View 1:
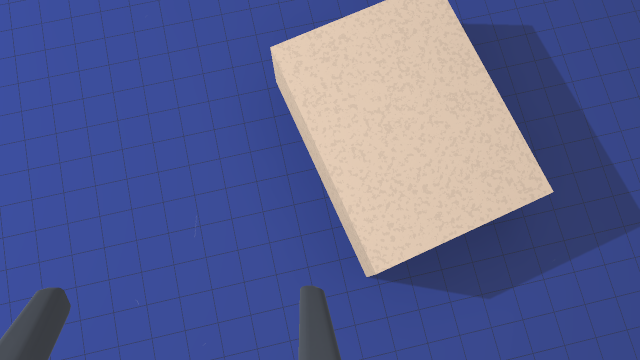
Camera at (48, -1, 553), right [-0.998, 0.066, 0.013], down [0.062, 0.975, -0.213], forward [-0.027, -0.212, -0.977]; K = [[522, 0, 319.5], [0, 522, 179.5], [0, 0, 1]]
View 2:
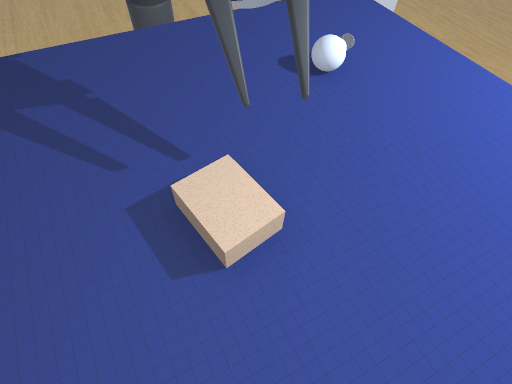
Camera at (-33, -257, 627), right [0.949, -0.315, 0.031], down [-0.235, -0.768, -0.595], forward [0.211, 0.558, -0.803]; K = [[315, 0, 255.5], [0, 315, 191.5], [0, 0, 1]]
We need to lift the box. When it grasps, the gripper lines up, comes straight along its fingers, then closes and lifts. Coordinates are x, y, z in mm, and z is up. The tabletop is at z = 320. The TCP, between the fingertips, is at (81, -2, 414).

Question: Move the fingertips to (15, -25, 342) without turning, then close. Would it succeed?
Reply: No
